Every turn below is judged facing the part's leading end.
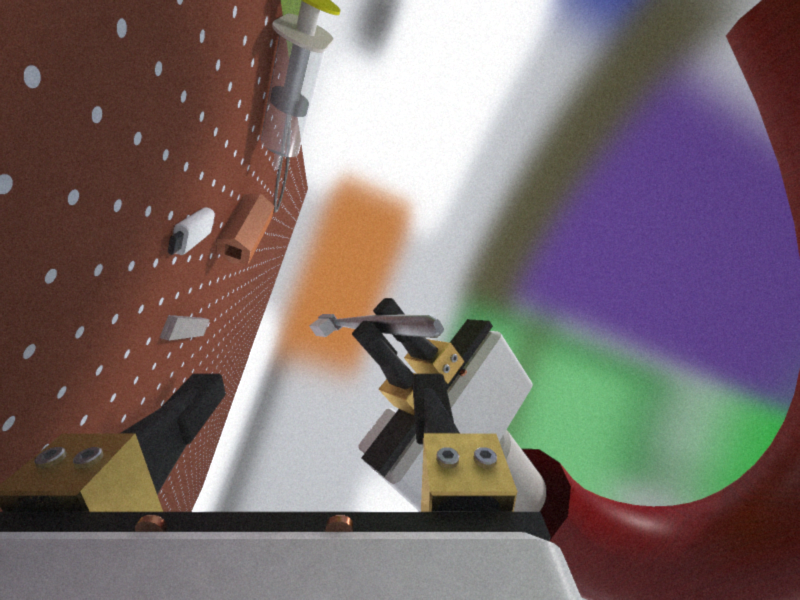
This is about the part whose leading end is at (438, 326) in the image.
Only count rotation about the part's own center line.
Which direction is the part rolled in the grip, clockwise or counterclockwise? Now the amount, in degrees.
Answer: Clockwise, 9°

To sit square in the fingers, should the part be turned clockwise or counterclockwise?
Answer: Counterclockwise
